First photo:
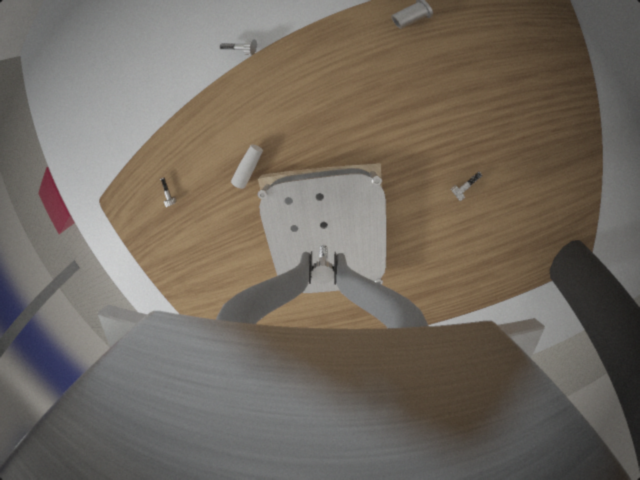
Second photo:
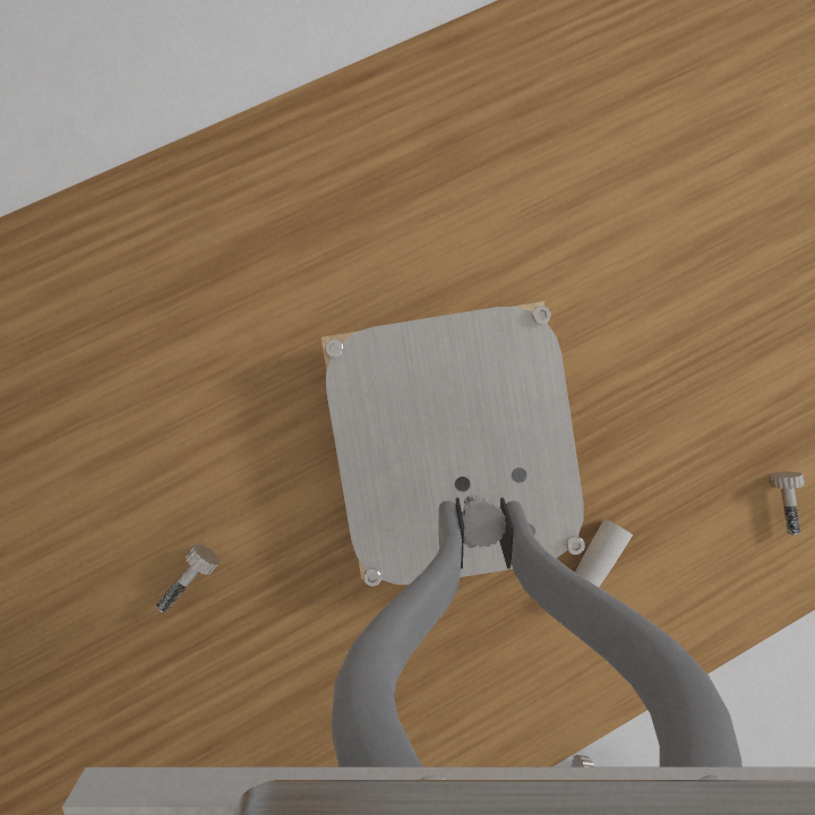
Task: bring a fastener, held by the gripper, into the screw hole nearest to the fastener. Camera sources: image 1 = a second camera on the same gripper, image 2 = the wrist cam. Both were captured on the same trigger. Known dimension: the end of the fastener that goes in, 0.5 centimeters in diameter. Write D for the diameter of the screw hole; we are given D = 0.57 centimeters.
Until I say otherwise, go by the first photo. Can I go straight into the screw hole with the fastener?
Yes. It's lined up and straight, so guide it straight in.

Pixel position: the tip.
[323, 247]

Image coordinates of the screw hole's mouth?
[323, 225]

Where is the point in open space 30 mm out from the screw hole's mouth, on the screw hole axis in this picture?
[323, 248]

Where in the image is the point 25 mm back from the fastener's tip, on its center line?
[322, 274]

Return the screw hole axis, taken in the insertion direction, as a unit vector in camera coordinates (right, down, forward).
[0.02, -0.51, 0.86]

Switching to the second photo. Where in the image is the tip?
[472, 502]

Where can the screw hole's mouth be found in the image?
[462, 484]

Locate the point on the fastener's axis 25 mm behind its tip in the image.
[483, 524]

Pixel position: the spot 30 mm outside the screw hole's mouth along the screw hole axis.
[472, 502]

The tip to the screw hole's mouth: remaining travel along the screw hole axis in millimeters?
29 mm

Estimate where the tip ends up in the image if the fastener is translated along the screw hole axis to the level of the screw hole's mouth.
[462, 484]

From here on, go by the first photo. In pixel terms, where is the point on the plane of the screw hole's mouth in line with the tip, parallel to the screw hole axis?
[323, 225]

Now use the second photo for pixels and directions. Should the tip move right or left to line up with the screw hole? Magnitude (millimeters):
0 mm
